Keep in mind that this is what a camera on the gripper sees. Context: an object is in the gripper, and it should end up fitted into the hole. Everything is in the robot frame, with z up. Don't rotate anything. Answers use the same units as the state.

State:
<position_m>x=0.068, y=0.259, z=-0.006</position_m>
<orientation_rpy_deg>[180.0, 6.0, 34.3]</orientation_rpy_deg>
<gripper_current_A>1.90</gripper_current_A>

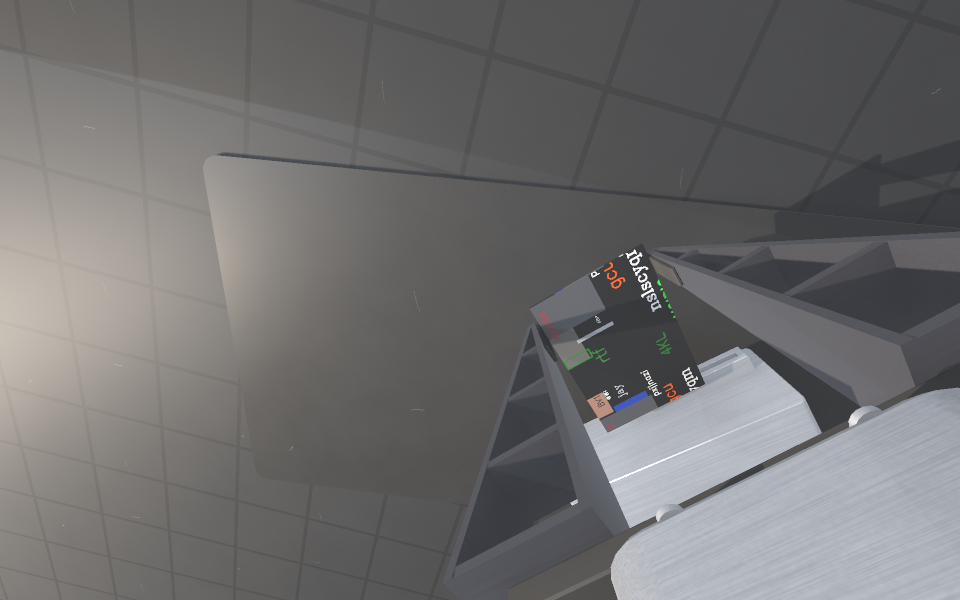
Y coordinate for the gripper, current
0.259 m
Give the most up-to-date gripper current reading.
1.90 A
